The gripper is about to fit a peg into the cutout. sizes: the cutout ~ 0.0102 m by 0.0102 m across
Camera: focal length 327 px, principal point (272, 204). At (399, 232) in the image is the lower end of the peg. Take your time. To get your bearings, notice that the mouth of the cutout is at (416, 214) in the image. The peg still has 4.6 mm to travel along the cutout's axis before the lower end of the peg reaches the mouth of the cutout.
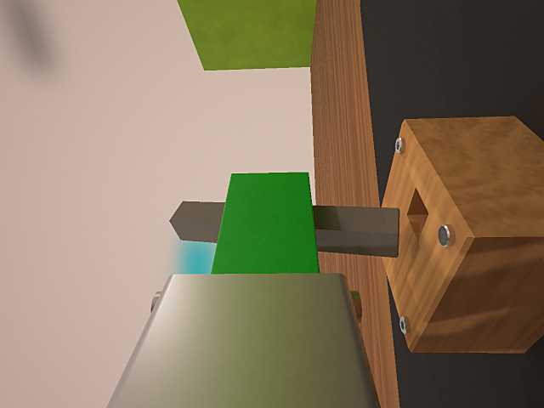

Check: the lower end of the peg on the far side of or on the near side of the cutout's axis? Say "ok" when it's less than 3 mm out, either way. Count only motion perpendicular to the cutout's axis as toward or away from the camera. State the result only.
ok
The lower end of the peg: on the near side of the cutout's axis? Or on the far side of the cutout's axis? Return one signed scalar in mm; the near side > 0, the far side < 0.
-0.6
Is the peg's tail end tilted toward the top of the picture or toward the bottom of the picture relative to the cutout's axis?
up
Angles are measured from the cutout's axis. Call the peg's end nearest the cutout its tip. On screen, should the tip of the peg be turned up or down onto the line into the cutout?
up
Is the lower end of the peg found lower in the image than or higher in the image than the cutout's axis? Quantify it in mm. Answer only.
lower, 4.8 mm
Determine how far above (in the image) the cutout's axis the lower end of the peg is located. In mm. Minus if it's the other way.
-4.8
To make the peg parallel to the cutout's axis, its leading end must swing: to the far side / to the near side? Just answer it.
far side
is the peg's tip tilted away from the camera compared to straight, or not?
no
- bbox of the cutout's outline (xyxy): [406, 186, 428, 241]
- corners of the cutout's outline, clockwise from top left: (415, 186), (428, 213), (417, 241), (406, 214)
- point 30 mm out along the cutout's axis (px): (302, 216)
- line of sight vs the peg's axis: 89°
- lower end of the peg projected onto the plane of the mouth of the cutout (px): (416, 232)
